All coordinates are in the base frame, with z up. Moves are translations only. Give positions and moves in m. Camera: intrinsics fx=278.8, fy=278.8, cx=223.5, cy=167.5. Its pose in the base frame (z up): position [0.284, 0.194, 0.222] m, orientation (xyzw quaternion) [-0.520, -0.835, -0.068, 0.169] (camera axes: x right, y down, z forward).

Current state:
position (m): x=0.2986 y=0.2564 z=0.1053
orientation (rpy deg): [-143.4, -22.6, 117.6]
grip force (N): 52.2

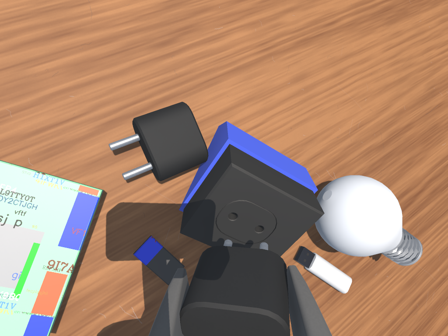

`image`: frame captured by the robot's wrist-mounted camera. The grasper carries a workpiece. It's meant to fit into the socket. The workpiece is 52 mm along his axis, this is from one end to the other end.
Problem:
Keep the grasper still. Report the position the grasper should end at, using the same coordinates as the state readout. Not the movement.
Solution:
x=0.2986 y=0.2564 z=0.1053
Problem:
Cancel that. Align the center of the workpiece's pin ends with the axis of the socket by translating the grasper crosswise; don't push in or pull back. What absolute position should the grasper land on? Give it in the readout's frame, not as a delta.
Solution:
x=0.2985 y=0.2585 z=0.1053
